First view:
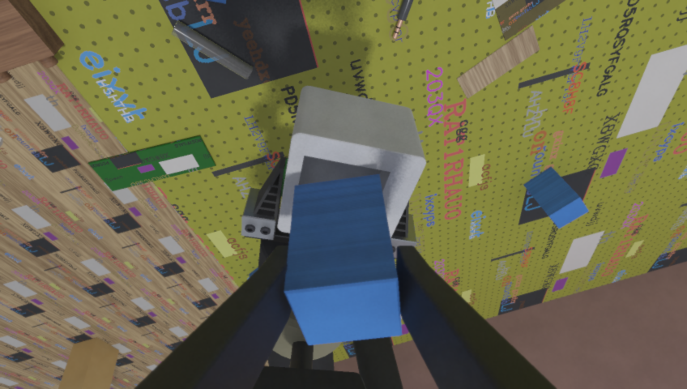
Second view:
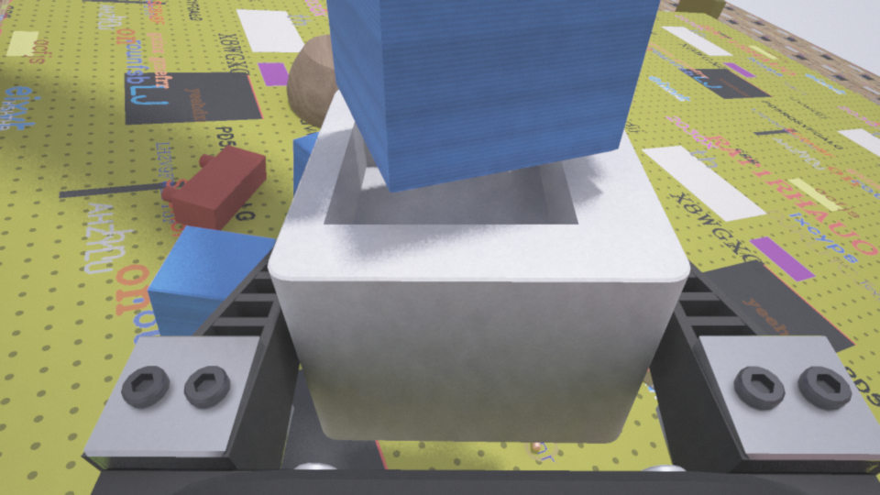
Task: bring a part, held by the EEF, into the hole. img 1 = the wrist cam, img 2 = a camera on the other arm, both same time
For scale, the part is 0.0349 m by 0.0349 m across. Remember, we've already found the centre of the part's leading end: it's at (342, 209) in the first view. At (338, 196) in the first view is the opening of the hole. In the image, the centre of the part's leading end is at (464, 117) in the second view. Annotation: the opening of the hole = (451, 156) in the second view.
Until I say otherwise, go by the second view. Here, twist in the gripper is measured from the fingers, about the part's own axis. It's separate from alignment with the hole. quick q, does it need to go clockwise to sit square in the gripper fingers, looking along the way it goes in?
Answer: yes
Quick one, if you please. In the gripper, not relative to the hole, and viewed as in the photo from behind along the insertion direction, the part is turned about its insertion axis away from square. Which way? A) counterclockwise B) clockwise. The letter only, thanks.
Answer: A
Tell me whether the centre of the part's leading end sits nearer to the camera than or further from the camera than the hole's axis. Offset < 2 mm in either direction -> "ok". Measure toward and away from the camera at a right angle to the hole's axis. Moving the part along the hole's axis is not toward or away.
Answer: ok
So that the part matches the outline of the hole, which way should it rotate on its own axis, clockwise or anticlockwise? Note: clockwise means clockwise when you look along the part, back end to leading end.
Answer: clockwise
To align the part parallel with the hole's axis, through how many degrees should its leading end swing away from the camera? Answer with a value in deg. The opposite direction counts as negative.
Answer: 0.6
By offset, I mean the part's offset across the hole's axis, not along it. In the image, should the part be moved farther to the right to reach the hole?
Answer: No
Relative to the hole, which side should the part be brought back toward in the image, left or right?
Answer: Left
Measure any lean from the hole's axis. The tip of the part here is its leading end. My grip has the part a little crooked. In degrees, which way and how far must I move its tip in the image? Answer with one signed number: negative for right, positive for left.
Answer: -2.2°
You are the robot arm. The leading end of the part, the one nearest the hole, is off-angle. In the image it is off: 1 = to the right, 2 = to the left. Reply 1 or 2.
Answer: 2
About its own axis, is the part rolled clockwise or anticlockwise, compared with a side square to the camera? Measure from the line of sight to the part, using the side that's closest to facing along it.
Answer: anticlockwise
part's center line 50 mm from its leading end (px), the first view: (347, 311)
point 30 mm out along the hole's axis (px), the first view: (337, 247)
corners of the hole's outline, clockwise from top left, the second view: (359, 106), (545, 105), (579, 224), (323, 224)
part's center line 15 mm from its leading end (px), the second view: (469, 21)
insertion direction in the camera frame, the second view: [0.02, 0.74, 0.67]
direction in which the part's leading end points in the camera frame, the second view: [-0.02, 0.75, 0.66]
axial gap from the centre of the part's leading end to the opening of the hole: 7.6 mm
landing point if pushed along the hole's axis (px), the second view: (463, 157)
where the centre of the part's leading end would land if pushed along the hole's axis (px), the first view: (342, 197)
